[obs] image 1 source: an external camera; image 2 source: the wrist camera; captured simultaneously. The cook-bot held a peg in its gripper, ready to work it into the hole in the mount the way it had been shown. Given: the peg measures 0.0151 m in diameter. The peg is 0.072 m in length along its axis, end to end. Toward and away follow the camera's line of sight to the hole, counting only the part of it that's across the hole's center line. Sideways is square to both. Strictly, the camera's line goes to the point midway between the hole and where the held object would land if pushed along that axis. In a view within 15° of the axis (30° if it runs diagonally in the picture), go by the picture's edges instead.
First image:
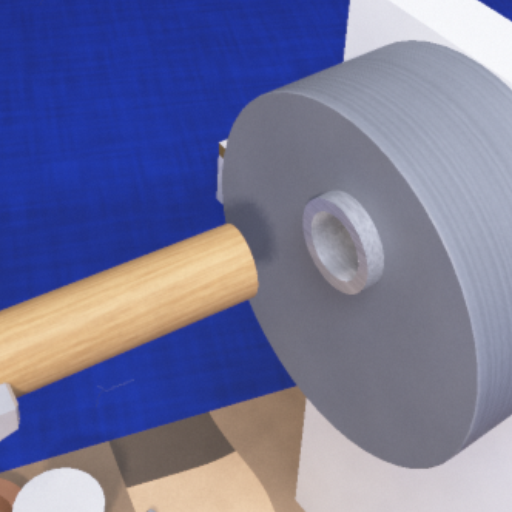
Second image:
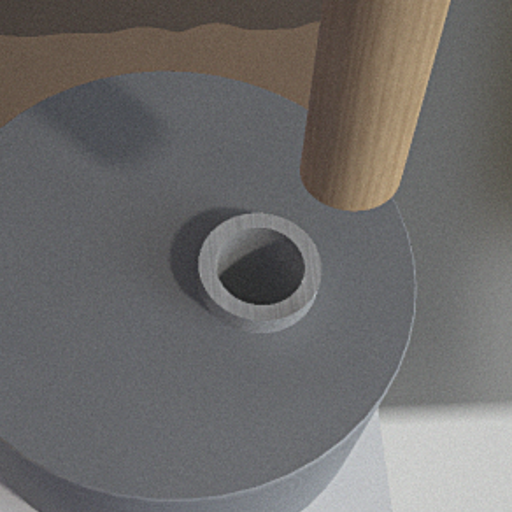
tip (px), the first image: (239, 260)
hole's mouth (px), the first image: (334, 246)
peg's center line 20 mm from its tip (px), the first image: (145, 298)
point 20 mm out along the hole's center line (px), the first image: (259, 285)
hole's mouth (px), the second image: (260, 265)
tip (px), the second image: (350, 172)
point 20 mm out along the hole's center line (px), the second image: (275, 196)
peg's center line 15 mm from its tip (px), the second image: (367, 90)
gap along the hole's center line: 25.8 mm
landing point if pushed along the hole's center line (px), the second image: (319, 266)
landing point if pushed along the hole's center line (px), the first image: (339, 210)

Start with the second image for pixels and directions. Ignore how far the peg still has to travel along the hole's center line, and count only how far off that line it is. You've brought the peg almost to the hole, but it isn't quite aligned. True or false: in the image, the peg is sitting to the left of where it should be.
False

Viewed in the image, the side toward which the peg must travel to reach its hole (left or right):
Left

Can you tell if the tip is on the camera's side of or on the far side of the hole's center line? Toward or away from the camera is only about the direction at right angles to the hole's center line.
far side

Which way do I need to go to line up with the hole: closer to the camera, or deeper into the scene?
Closer to the camera.

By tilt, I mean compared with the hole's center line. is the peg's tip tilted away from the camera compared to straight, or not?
no

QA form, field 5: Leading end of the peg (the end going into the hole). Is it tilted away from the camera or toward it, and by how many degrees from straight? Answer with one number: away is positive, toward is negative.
-6.2°

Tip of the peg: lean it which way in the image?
Left

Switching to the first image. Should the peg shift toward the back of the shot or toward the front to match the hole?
Toward the back
